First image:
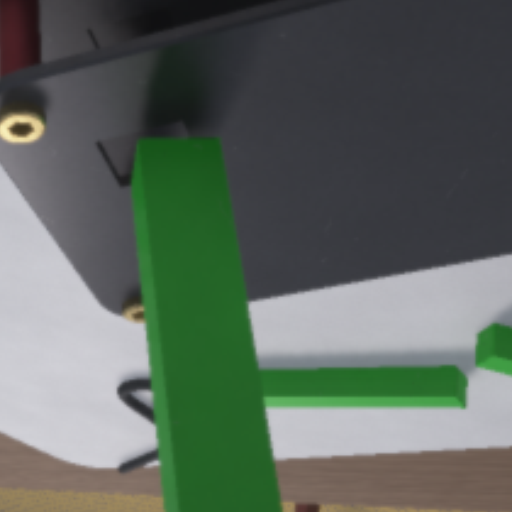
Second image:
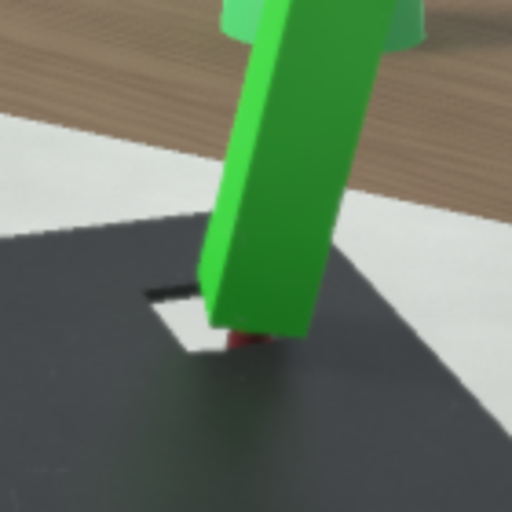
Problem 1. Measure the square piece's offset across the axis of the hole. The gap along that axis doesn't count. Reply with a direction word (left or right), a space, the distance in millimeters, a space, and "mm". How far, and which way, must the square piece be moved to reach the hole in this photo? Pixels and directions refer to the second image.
left 3.0 mm
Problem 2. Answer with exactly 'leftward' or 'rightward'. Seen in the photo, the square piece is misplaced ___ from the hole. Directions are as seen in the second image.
rightward
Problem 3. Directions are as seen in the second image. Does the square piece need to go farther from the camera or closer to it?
Farther from the camera, by 1.4 mm.
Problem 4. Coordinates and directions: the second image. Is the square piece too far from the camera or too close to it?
Too close to the camera, by 1.4 mm.
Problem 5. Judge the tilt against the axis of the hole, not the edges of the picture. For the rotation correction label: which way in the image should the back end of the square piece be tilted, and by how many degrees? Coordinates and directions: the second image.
Left, 2°
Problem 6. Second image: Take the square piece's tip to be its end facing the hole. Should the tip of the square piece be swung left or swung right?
It should be swung right.
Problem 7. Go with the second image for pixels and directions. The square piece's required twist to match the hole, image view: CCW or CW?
CCW
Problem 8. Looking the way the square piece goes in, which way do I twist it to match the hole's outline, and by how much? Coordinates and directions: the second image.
Counterclockwise, 21°
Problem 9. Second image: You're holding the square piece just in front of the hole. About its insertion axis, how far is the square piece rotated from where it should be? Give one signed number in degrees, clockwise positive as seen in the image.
+21°
